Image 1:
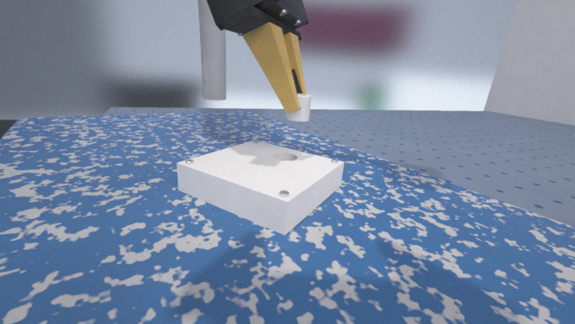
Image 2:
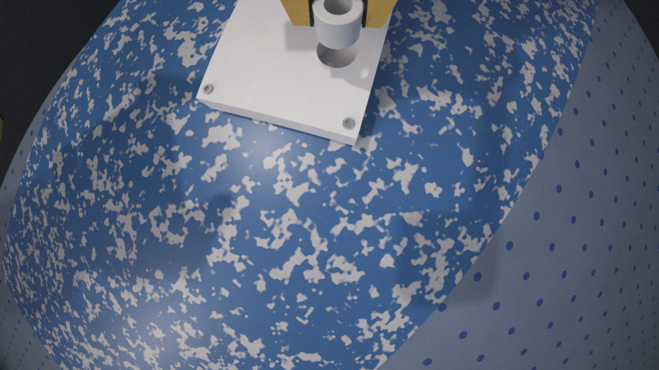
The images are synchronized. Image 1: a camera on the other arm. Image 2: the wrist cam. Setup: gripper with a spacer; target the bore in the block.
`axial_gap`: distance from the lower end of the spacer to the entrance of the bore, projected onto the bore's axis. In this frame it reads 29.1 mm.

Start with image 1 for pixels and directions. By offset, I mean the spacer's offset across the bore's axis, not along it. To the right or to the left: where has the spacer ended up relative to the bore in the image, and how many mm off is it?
To the right, 7 mm
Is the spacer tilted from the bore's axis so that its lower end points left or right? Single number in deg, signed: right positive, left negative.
0
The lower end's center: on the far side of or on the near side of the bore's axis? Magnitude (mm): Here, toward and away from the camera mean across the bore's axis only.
Near side, 2 mm
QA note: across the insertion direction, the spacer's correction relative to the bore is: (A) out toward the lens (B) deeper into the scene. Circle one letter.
B
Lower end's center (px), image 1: [297, 119]
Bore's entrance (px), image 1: [285, 156]
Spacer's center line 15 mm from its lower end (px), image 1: [299, 97]
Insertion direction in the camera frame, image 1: [-0.07, 0.94, 0.33]
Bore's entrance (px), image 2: [336, 50]
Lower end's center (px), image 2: [337, 31]
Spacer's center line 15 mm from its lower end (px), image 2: [338, 7]
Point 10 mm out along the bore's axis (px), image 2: [337, 40]
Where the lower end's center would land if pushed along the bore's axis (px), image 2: [337, 63]
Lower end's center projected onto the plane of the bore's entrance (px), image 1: [294, 158]
